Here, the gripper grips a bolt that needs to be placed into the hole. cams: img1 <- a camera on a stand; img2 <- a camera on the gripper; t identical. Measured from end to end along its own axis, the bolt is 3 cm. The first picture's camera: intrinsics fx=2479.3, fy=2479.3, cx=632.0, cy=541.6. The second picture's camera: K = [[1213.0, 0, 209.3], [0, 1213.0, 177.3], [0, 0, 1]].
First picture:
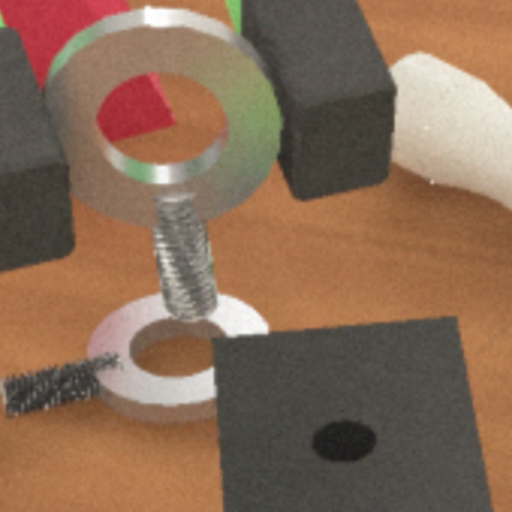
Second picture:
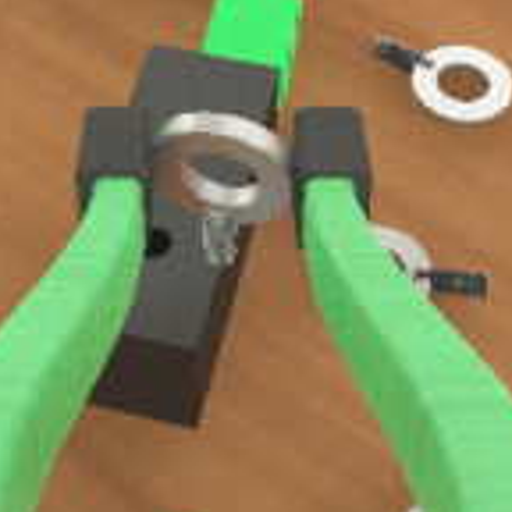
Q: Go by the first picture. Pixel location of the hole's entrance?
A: [344, 441]

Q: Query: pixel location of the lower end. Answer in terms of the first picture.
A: [191, 307]

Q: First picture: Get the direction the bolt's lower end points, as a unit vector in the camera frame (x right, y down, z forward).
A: [0.01, 0.74, 0.67]

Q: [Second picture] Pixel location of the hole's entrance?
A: [153, 242]

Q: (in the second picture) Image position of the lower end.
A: [219, 252]

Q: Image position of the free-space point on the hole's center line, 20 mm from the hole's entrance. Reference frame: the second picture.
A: [148, 164]

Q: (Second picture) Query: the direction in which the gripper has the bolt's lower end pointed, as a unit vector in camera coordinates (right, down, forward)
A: [-0.02, 0.59, 0.80]

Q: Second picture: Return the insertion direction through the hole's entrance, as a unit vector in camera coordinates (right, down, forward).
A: [0.00, 0.62, 0.79]

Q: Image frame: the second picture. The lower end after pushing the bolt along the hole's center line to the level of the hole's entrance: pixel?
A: [218, 295]

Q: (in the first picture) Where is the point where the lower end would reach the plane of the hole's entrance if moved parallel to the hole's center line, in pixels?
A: [204, 405]

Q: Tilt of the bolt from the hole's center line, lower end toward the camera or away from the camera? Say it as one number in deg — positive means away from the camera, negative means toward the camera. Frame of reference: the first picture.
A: -1

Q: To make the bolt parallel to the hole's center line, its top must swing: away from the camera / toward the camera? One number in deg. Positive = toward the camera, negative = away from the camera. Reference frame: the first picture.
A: 1

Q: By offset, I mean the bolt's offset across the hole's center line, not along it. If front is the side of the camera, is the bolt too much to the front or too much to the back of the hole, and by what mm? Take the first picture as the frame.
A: Too much to the back, 7.2 mm.

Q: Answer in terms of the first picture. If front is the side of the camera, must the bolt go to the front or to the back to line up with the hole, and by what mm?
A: To the front, 7.2 mm.

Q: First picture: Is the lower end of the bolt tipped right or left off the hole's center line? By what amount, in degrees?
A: 1° right

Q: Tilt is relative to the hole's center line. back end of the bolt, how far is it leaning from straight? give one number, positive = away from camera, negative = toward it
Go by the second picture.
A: -2°

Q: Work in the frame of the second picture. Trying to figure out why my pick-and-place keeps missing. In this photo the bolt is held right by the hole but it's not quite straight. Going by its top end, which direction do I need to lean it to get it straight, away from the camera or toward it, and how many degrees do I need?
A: Away from the camera, 2°
